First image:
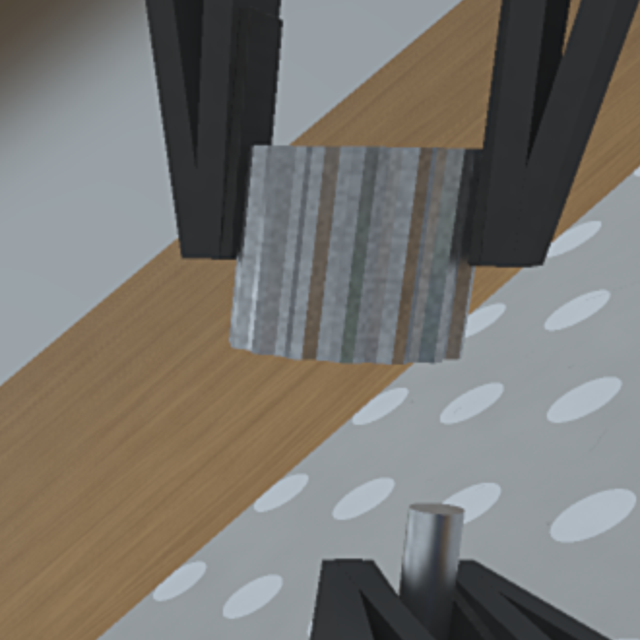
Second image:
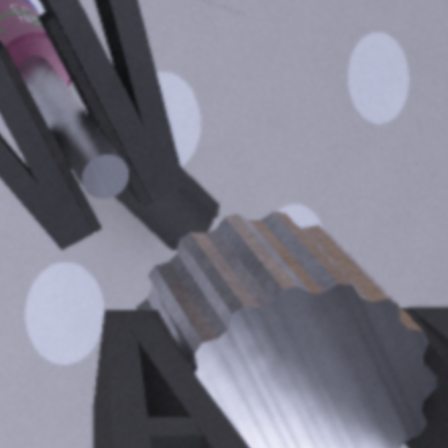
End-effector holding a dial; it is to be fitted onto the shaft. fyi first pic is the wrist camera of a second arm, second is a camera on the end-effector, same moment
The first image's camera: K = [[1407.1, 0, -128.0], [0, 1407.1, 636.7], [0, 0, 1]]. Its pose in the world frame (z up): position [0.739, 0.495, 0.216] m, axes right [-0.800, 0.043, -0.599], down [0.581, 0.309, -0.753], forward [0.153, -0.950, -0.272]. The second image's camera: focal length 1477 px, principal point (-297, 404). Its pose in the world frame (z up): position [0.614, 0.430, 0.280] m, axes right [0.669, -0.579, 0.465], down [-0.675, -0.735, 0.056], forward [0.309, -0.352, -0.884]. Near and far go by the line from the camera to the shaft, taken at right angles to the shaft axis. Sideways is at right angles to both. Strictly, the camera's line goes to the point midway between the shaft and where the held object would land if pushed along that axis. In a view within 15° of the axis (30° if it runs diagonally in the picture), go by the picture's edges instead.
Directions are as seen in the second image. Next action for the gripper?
Shift the dial 1.31 cm to the left and 1.07 cm toward the top of the picture. Then push it straight on.

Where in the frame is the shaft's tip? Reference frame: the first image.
(436, 508)

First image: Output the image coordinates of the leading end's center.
(343, 348)

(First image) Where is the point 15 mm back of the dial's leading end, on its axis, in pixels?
(361, 196)

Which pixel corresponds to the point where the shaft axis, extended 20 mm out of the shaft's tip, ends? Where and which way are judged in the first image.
(463, 293)

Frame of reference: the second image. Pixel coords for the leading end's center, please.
(246, 316)

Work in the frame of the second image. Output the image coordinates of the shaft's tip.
(105, 177)

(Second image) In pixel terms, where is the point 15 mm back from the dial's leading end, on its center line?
(290, 378)

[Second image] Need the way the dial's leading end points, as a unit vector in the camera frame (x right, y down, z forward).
[0.05, -0.44, 0.90]

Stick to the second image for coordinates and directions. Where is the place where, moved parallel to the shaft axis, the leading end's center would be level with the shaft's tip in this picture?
(210, 270)

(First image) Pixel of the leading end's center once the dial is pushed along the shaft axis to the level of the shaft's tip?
(330, 474)

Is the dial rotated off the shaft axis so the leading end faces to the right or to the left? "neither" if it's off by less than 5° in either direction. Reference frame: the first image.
neither

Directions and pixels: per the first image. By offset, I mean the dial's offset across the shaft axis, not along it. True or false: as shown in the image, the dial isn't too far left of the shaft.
False

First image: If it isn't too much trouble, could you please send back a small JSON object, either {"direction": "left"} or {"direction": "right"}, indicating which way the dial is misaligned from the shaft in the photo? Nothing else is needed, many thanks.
{"direction": "left"}

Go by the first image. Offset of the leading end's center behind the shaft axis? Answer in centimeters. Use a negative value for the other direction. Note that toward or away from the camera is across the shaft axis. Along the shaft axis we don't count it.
1.33
